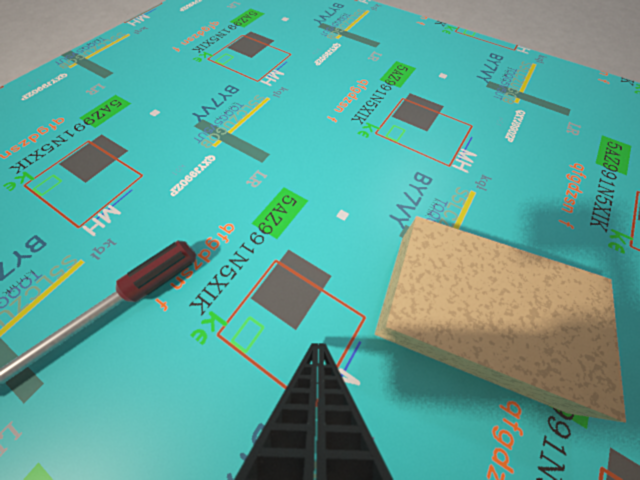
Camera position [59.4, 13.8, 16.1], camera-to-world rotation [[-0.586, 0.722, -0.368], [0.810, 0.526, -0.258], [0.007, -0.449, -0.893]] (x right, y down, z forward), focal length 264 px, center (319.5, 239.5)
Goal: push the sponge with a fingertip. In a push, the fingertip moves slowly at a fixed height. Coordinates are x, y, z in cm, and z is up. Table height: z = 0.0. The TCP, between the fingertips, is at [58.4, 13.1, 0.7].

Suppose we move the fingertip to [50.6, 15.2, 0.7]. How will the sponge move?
It slides, and turns clockwise by about 25° (seen from above).
